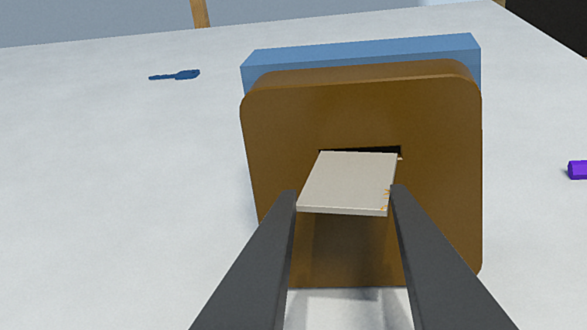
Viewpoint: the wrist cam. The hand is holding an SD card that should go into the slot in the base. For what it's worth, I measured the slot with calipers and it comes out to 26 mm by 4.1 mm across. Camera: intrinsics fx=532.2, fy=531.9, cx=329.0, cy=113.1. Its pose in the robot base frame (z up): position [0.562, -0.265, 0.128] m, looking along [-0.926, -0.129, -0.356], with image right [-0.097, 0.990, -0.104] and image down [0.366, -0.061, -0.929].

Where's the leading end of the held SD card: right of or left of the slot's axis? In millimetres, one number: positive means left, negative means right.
0
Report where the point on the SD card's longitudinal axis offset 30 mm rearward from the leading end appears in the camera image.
(341,206)
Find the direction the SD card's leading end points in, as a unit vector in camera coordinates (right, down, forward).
[0.20, -0.38, 0.90]
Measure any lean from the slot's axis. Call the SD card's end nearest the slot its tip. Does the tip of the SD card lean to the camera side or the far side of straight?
It leans to the camera side, by 2°.
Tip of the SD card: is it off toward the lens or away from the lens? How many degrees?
Toward the lens, 2°
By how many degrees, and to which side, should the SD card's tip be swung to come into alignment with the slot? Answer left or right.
6 degrees, left
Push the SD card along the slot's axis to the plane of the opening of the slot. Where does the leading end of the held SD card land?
(359,151)
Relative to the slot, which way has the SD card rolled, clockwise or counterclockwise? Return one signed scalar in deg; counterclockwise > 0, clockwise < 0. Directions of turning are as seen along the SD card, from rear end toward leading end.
-2
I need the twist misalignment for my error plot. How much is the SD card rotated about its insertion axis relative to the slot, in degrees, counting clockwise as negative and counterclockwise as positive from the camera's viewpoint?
-2°
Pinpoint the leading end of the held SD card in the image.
(358,154)
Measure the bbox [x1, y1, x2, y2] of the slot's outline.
[318, 146, 401, 162]
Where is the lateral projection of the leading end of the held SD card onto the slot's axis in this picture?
(359,157)
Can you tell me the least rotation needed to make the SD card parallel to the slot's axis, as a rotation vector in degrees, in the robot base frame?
[0, -1, 6]
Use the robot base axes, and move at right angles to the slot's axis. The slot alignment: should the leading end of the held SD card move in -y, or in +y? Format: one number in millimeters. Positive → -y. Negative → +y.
0
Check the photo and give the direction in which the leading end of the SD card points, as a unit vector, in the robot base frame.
[-0.99, 0.10, 0.01]
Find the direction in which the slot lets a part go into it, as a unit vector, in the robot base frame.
[-1.00, 0.00, 0.00]
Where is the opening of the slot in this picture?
(359,154)
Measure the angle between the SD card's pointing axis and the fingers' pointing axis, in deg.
11°
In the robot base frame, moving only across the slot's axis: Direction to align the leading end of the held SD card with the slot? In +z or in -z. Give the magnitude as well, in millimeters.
-z, 1 mm
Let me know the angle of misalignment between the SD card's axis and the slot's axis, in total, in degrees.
6°
